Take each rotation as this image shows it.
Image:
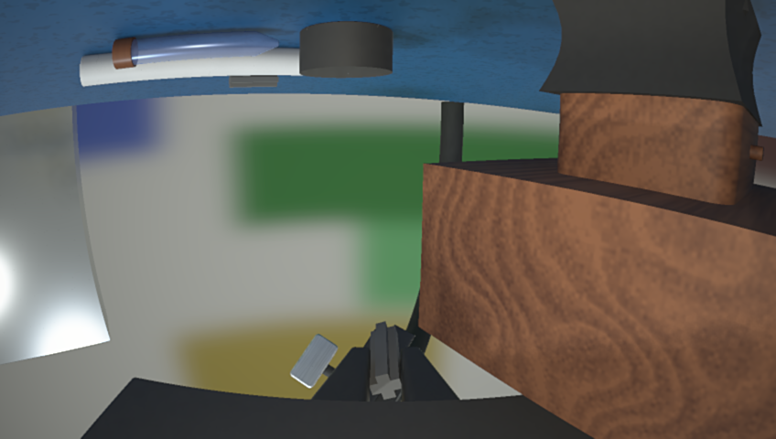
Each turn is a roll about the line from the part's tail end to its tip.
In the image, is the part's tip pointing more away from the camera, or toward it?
away

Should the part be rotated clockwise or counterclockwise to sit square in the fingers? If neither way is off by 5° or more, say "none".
clockwise
